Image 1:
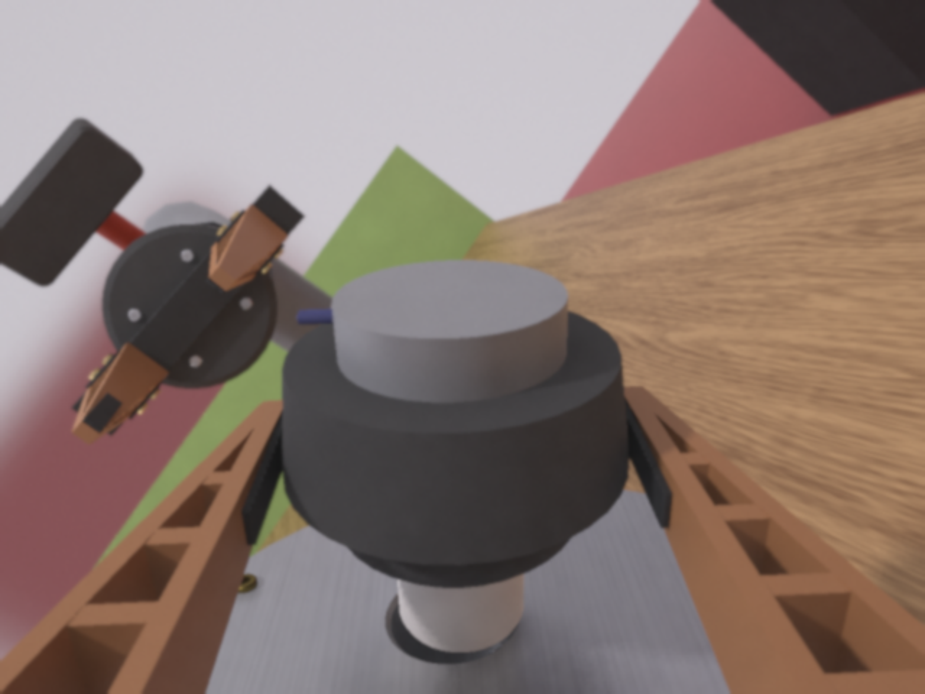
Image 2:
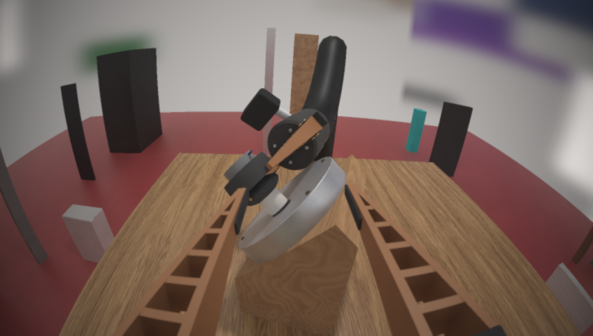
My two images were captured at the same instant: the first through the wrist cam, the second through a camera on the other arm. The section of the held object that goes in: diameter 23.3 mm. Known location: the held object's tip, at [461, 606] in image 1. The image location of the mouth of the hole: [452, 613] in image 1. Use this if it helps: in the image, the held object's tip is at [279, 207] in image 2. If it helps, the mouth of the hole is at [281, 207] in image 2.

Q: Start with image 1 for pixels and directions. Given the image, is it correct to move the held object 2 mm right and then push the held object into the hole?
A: Not yet. That move goes the wrong way. Swing the held object's back end 3° away from the camera, pivoting on its tip. Move the held object 2 mm left. Then slide it straight in.
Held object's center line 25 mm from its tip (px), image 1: [457, 495]
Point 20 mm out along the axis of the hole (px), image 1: [444, 523]
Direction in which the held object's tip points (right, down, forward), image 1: [0.03, 0.92, 0.39]
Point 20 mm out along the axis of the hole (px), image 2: [267, 193]
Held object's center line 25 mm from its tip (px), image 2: [262, 189]
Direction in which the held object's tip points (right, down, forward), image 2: [0.68, 0.72, 0.09]
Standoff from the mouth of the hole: 1 mm
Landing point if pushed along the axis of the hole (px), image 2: [280, 208]
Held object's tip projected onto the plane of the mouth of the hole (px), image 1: [462, 613]
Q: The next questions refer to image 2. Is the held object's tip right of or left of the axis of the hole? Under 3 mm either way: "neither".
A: neither
